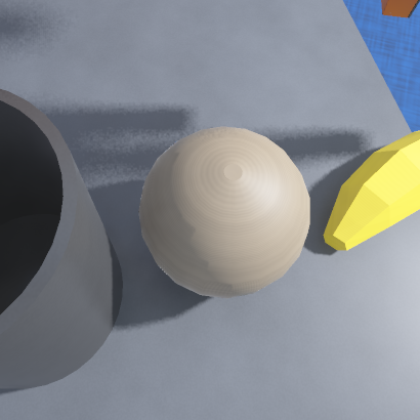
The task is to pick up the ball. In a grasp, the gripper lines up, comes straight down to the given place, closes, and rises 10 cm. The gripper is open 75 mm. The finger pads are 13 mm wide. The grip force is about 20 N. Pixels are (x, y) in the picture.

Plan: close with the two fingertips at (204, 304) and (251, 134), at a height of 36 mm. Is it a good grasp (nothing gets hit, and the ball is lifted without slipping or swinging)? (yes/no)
yes
